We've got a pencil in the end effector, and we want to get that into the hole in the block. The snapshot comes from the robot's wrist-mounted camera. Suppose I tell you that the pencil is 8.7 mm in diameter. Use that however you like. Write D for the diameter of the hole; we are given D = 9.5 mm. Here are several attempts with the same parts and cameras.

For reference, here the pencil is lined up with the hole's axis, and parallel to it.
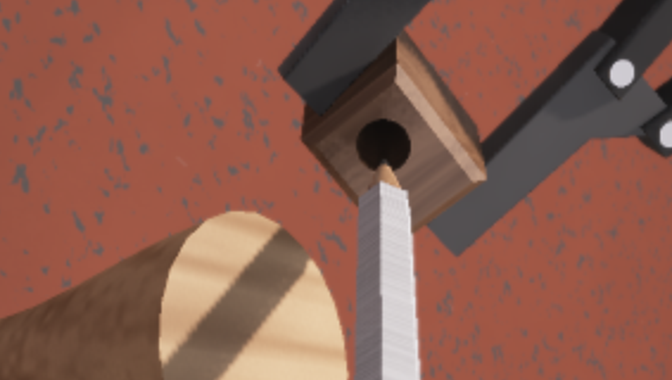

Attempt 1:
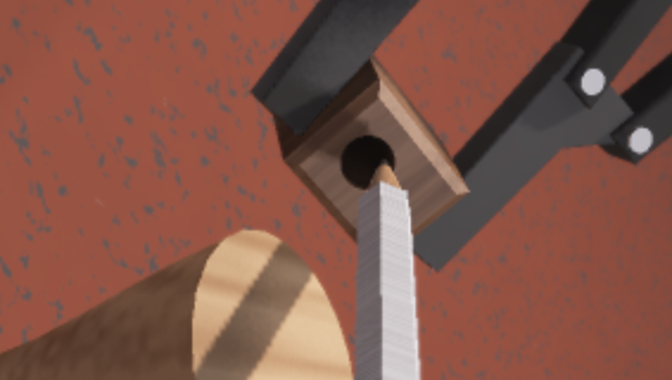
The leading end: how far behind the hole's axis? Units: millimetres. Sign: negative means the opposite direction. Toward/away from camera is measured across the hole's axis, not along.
-1
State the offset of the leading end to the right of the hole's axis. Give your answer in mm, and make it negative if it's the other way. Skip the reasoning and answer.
3
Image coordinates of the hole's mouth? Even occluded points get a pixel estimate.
x=367, y=163
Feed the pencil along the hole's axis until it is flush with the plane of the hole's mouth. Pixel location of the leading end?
x=380, y=152

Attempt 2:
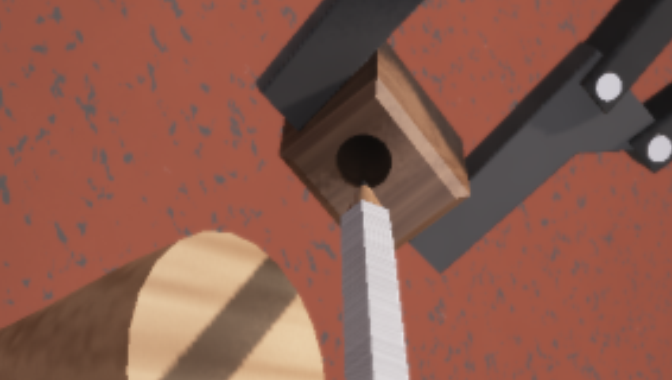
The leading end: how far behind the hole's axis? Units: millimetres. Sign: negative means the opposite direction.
4
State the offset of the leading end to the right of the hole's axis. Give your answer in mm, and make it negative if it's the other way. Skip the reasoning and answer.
0
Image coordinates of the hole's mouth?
x=363, y=162
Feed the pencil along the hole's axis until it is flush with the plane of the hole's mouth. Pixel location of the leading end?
x=363, y=182

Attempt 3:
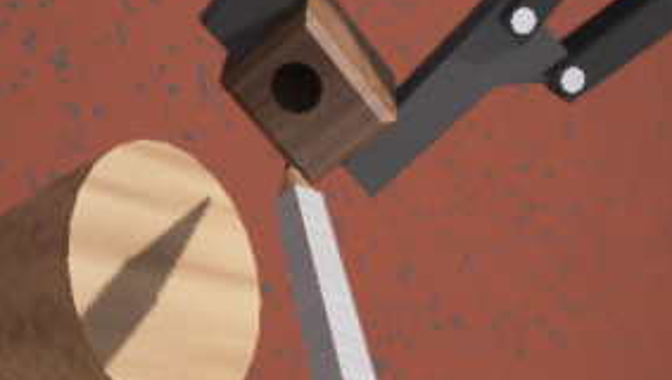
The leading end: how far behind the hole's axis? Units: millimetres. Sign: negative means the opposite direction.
3
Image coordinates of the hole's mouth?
x=296, y=88
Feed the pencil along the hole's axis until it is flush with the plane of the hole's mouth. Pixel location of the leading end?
x=296, y=106

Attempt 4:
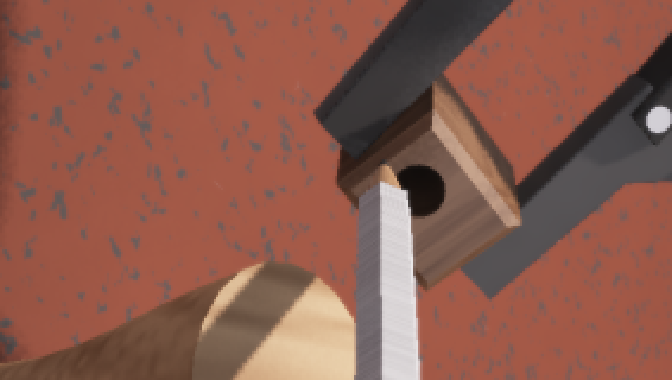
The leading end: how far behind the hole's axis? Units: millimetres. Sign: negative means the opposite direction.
-6
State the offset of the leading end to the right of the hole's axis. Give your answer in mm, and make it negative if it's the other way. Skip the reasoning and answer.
-6
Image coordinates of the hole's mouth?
x=418, y=191
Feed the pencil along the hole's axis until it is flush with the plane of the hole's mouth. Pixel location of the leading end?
x=384, y=156

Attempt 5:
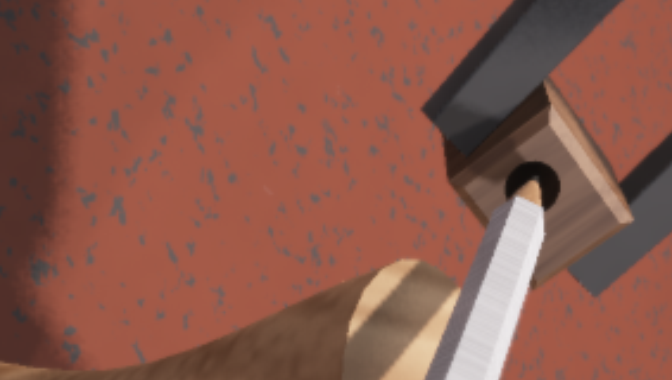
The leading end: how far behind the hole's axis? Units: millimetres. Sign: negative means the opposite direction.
-2
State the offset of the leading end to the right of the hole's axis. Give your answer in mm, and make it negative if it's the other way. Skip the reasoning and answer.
1
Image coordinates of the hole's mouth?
x=532, y=188
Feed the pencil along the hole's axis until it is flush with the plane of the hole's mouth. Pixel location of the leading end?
x=534, y=175

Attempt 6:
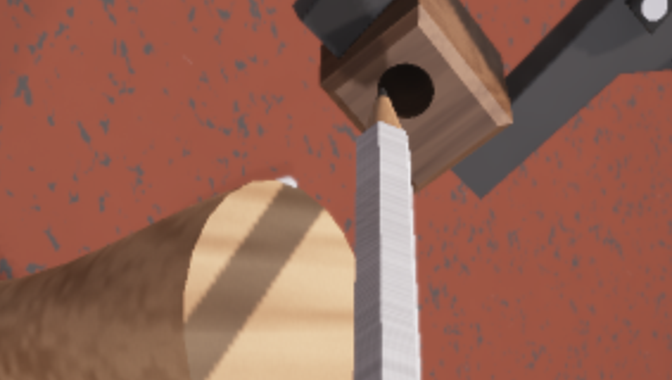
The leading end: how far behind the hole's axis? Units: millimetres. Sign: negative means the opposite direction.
-2
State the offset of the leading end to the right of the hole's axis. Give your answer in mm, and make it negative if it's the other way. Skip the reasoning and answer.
-4
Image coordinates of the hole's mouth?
x=405, y=91
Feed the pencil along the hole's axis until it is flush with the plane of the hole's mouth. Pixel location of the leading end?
x=382, y=80
